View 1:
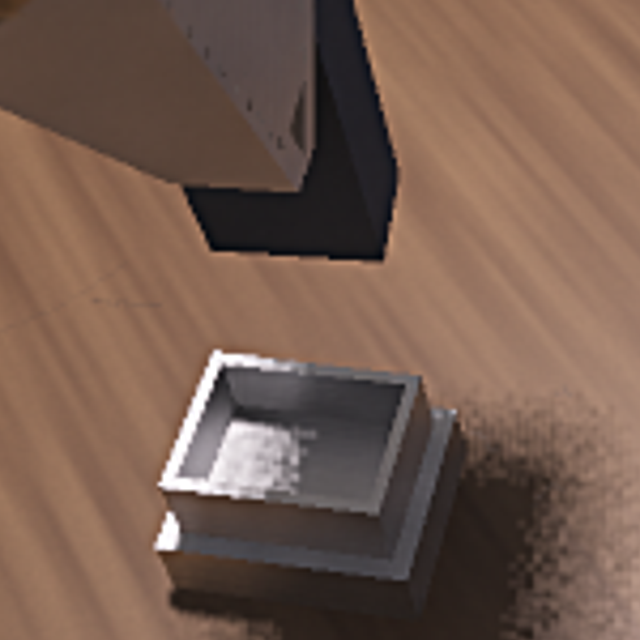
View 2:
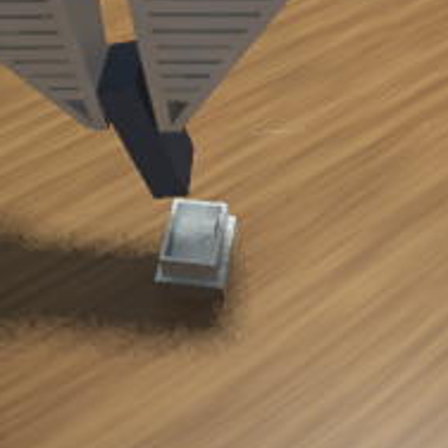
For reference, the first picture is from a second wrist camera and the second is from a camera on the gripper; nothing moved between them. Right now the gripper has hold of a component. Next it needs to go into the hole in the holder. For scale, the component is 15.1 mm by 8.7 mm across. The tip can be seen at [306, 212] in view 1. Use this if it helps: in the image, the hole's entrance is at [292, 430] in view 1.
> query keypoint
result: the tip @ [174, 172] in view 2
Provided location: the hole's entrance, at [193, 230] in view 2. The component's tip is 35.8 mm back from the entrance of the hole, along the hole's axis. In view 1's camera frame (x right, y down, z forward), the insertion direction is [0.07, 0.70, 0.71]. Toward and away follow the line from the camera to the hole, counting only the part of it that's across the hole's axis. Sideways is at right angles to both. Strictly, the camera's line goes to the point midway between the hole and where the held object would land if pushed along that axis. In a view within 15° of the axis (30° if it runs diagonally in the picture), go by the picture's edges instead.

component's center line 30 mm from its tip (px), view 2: [132, 88]
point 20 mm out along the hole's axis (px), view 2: [187, 187]
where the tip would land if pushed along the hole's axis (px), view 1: [376, 440]
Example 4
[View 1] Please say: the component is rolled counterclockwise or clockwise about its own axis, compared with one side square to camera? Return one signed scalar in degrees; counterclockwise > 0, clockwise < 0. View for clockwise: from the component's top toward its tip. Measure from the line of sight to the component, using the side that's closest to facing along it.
-28
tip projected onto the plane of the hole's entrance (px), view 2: [188, 255]
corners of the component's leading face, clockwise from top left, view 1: [231, 163], [399, 174], [384, 263], [211, 251]
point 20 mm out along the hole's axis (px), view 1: [249, 310]
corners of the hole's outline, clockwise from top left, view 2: [177, 202], [222, 206], [211, 261], [164, 256]
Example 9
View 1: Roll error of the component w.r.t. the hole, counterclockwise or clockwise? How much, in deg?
counterclockwise, 5 deg
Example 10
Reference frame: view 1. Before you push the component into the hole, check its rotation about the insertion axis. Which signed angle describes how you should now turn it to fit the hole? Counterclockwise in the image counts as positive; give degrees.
-5°
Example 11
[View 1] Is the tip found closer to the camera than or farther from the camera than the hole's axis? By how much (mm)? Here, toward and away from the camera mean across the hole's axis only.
closer, 4.7 mm
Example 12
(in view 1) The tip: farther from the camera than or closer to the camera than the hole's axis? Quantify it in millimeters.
closer, 4.7 mm
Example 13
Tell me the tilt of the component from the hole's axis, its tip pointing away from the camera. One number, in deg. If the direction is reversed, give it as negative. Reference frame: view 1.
12
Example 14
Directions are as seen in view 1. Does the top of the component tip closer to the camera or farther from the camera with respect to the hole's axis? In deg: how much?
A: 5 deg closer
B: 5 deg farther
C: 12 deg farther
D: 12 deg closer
D
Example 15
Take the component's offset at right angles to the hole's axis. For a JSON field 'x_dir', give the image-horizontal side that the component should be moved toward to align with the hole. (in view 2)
right
